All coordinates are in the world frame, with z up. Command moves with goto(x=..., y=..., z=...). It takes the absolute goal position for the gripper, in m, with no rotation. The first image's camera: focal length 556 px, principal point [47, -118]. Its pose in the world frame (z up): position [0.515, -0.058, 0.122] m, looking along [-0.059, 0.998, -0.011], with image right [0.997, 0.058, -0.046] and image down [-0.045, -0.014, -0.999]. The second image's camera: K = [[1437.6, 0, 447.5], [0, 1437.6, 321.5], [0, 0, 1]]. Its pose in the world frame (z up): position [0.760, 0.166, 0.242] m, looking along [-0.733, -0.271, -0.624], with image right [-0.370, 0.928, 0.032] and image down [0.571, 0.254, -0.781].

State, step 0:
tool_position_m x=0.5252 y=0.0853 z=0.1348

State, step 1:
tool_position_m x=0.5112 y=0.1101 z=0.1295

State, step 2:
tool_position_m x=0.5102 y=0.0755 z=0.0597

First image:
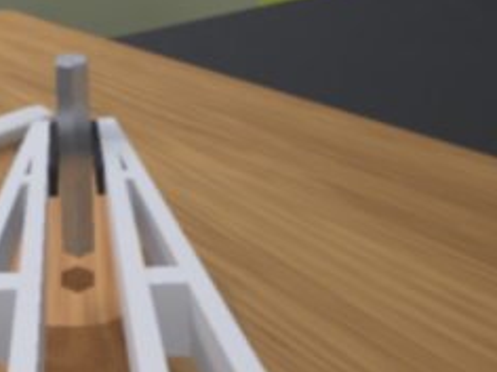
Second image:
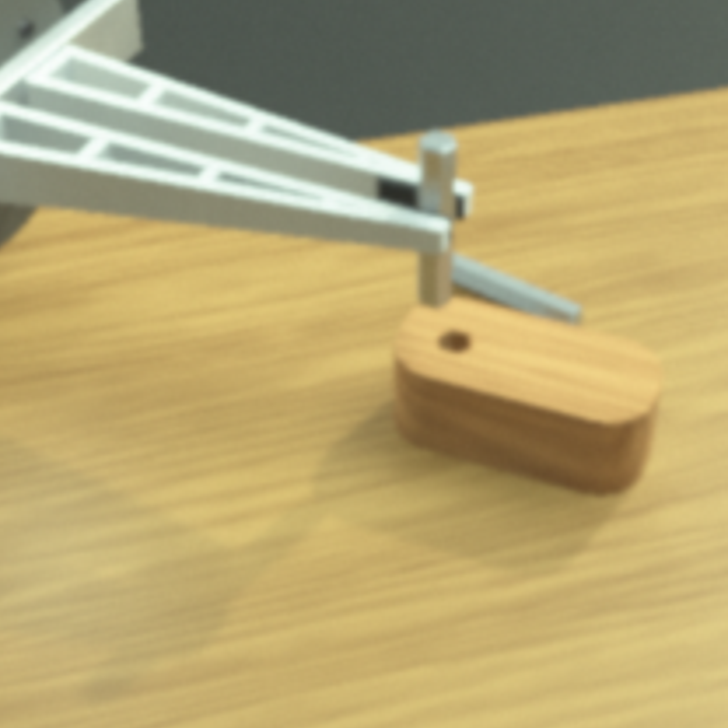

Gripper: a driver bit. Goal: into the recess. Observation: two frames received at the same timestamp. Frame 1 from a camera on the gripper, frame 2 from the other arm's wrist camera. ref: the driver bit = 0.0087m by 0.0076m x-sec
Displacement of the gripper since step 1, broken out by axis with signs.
x=-0.0010 y=-0.0346 z=-0.0698

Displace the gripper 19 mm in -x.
goto(x=0.4912, y=0.0755, z=0.0597)
